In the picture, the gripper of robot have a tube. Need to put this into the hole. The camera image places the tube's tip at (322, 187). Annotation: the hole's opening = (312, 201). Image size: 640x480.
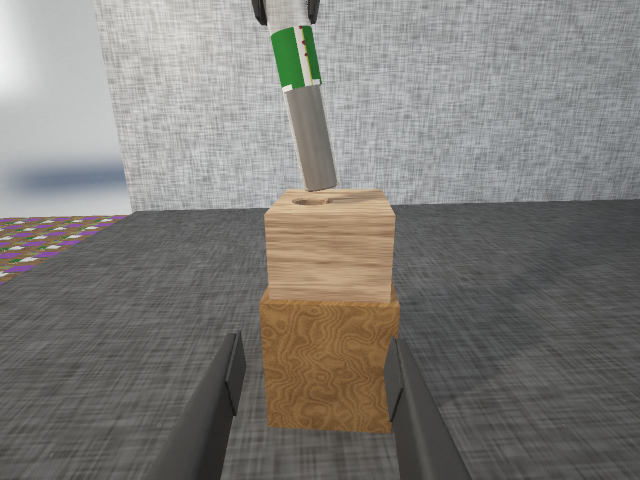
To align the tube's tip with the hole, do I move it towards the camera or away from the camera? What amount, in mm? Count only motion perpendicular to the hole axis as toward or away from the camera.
Can't tell exactly from this view: probably between 2 mm towards and 13 mm away. A closer look or another angle would help.

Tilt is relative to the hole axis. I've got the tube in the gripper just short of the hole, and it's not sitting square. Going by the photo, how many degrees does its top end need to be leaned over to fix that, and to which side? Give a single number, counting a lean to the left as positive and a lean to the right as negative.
-11°

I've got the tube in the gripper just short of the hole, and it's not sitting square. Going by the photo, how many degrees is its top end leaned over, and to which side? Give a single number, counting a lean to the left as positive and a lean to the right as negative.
11°
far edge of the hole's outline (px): (312, 197)
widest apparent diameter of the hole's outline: 37 px
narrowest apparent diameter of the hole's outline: 7 px
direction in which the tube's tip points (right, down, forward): [0.20, 0.92, 0.33]
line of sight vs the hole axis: 79°

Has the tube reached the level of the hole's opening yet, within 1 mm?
no
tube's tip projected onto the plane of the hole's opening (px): (322, 203)
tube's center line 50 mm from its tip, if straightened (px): (321, 101)
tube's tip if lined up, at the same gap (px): (312, 185)
